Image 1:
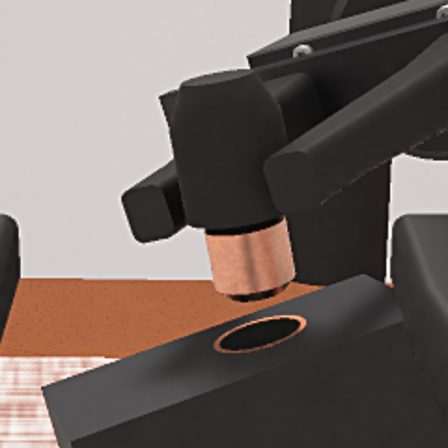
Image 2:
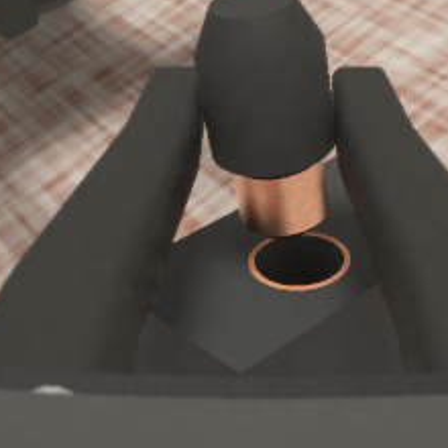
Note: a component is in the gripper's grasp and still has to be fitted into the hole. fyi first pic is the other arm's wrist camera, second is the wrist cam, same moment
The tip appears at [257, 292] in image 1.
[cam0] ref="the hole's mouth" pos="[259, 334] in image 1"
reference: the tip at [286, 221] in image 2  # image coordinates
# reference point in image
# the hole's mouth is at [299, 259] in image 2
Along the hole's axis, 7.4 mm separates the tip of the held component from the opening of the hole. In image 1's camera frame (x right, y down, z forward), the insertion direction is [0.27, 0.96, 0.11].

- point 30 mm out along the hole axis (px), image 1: [212, 164]
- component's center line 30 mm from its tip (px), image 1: [224, 118]
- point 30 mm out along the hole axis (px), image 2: [291, 89]
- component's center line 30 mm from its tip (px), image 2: [258, 46]
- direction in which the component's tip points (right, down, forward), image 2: [0.14, 0.93, 0.34]
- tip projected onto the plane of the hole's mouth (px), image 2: [288, 260]
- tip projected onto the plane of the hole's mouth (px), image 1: [268, 333]
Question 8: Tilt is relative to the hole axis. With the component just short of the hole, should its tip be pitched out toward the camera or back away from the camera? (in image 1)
Out toward the camera
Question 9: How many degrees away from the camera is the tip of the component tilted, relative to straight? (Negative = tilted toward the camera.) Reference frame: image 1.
2°
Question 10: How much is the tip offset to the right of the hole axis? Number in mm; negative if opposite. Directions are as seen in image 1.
1.5
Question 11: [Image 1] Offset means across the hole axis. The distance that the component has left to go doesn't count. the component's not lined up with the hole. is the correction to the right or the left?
to the left
